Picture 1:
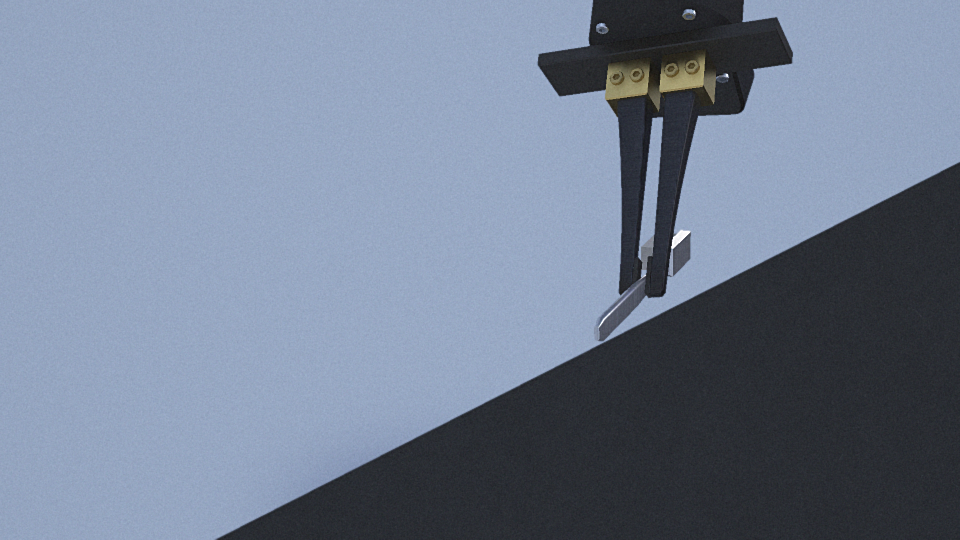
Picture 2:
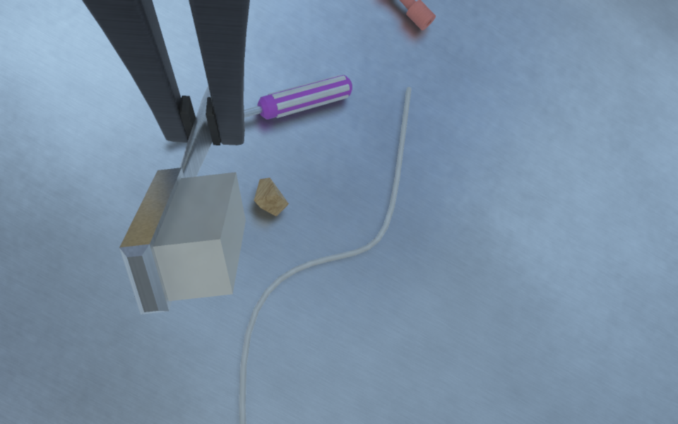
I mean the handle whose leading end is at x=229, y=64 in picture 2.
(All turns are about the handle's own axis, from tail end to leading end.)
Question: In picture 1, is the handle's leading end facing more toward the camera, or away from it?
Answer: Toward
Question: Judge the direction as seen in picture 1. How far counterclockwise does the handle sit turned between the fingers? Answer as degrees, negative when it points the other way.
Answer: -10
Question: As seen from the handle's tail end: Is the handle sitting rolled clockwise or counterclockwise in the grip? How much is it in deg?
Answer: Counterclockwise, 10°
